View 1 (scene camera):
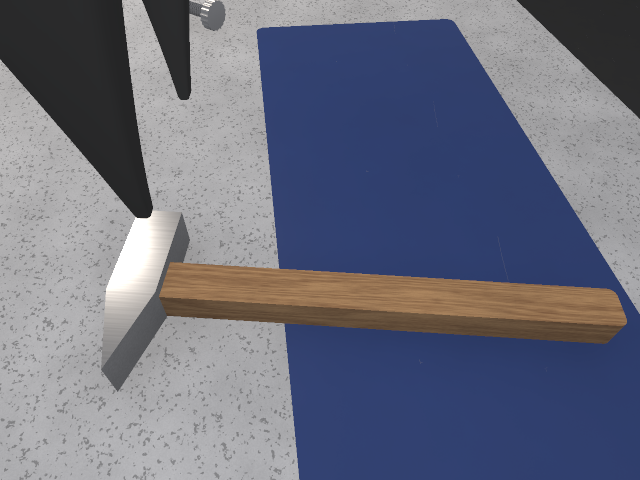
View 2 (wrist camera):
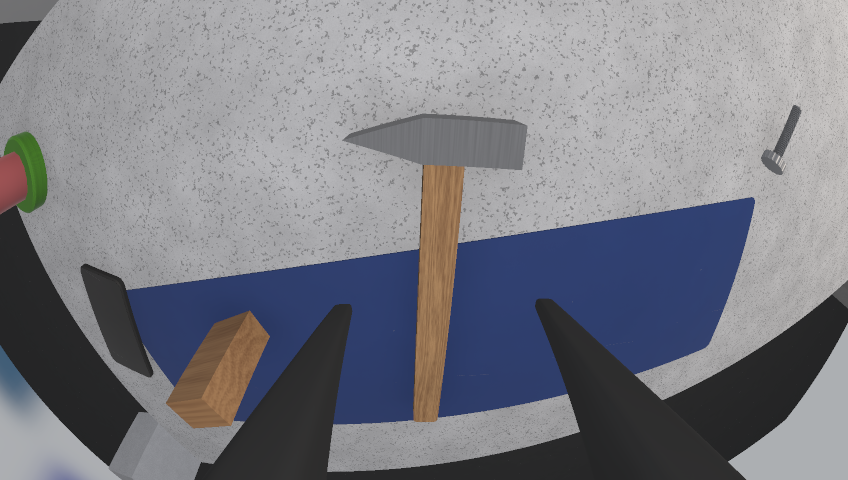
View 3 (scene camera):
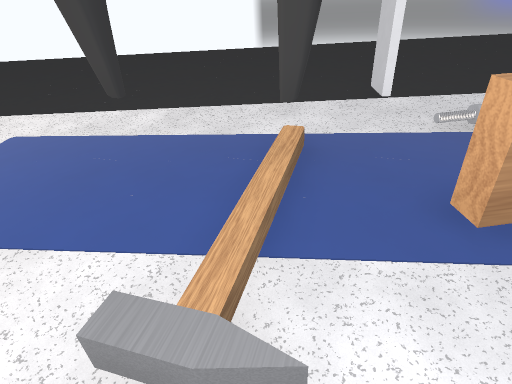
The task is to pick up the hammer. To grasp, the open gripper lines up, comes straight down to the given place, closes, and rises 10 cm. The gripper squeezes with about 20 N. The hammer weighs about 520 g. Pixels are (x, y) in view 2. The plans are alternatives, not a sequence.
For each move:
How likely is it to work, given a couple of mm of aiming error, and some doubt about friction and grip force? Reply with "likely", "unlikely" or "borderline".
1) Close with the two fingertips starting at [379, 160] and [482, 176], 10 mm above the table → likely
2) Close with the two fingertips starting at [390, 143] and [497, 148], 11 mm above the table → unlikely
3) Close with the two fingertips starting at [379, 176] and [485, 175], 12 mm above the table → likely
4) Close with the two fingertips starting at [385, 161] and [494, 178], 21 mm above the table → borderline
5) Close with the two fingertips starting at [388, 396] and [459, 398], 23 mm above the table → unlikely
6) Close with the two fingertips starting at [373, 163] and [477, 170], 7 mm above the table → likely
